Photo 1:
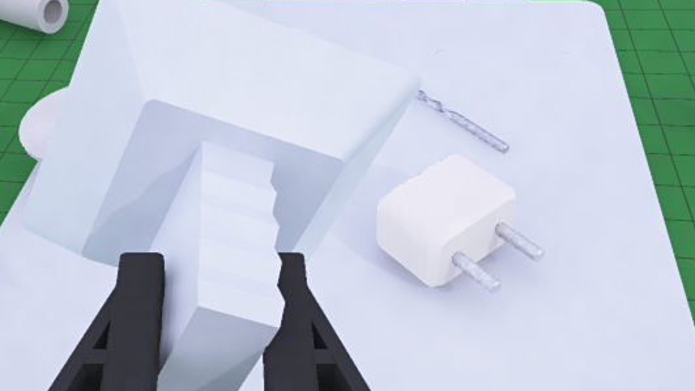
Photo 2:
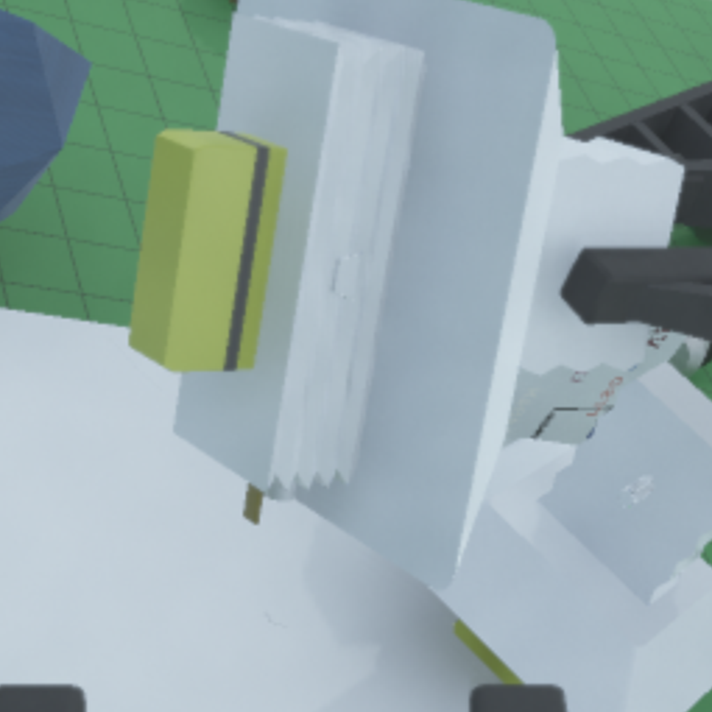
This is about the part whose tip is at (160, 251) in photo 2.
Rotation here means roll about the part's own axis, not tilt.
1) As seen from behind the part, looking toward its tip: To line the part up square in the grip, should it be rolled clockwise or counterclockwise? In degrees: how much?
Counterclockwise, 22 deg
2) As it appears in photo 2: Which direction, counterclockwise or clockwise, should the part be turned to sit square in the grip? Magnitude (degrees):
Clockwise, 22 deg
